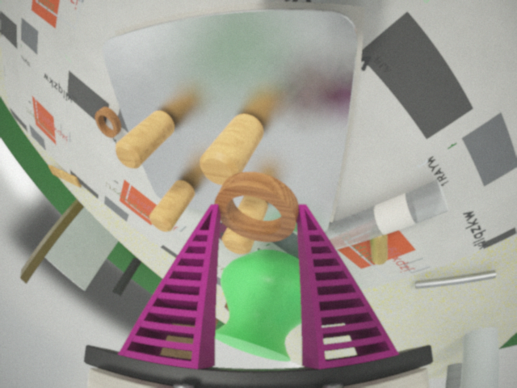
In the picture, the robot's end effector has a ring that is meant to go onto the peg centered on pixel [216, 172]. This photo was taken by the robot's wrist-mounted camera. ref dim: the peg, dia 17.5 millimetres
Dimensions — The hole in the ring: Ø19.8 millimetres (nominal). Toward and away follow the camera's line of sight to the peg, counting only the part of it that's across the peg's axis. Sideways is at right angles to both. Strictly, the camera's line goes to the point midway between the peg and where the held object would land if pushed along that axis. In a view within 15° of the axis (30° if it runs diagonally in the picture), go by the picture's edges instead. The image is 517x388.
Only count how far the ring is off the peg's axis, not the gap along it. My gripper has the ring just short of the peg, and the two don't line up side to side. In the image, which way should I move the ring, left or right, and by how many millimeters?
Left, 19 mm
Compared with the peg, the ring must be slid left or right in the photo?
Left
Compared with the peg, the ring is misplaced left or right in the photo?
Right
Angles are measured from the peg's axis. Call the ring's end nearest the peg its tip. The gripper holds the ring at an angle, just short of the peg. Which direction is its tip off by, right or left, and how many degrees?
Left, 3 degrees
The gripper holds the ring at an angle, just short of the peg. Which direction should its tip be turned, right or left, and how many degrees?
Right, 3 degrees
